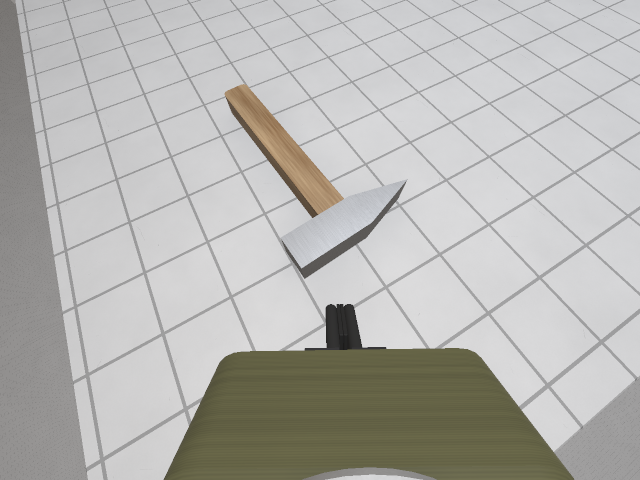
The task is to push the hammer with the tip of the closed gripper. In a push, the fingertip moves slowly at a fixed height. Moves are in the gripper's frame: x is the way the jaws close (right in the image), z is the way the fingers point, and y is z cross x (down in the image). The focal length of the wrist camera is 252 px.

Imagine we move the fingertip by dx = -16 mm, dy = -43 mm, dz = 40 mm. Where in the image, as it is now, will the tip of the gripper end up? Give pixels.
[315, 237]

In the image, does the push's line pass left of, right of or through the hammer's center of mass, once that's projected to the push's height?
Left of it

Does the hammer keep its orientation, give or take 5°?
No
